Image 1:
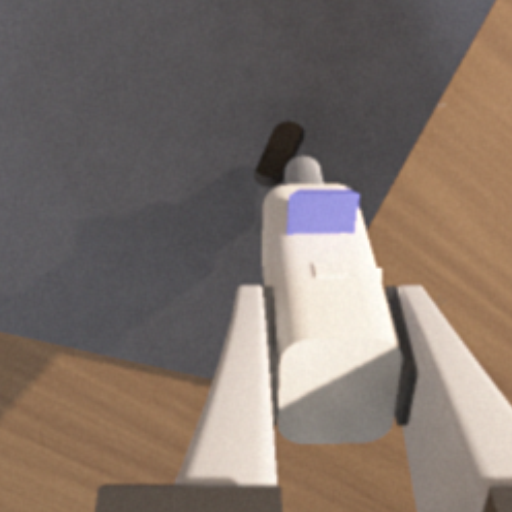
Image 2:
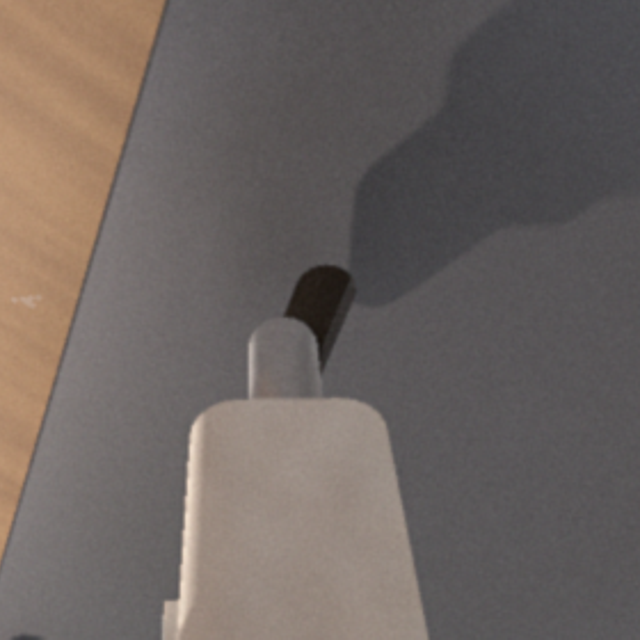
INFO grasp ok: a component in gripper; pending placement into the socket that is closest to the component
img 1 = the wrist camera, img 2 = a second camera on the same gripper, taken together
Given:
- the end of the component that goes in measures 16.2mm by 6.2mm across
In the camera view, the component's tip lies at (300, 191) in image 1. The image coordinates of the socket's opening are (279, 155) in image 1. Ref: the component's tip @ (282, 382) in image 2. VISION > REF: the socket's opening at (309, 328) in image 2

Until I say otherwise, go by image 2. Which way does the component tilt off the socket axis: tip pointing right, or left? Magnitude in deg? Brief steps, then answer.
Tip at (282, 382)
20 mm back along its center line: (294, 578)
If it were straight, that would be at (298, 567)
The difference has a component of 5.4 px left
At about 13.51 px/mm, that's 5.4 / 13.51 = 0.4 mm
Its back end leans asin(0.4 / 20) = 1° that way, so its tip points right
So: 1° right
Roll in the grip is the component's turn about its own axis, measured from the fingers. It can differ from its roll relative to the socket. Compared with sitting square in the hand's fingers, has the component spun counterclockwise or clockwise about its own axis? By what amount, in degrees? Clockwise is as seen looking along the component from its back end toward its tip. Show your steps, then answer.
Across its tip, its midline runs from (251, 382) to (313, 381)
Square in the fingers, that would run from (251, 382) to (313, 381)
So it's rolled about 0°
So: 0°
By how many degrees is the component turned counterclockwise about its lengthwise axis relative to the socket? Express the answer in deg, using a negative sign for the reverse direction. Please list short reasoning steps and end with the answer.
Across its tip, its midline runs from (251, 382) to (313, 381)
Matched to the socket, that would run from (252, 374) to (311, 389)
So it's rolled about 19° counterclockwise
So: 19
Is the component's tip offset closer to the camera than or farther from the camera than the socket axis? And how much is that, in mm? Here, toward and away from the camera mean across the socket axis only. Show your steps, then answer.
Image 2: tip at (282, 382), socket at (309, 328)
Image 1: tip at (300, 191), socket at (279, 155)
Let g be the gap along the axis, d the offset away from image 2's camera, and s the offset to the right in image 2
s ≈ -3.3 mm
In image 2 it looks 4.5 mm out along the axis: 0.61 g + 0.79 d + 0.02 s = 4.5
In image 1 it looks 7.1 mm out along the axis: 0.59 g - 0.81 d - 0.03 s = 7.1
Solving: g = 9.6 mm, d = -1.6 mm
So: 1.6 mm closer
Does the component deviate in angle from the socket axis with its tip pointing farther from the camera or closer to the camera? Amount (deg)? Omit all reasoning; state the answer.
3° closer
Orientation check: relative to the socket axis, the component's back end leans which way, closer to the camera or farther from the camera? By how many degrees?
3° farther
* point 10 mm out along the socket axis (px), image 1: (282, 187)
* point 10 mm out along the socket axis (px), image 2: (319, 394)
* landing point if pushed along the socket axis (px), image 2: (277, 319)
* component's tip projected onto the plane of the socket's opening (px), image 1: (296, 160)
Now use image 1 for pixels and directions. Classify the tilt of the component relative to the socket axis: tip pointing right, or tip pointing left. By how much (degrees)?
1° left
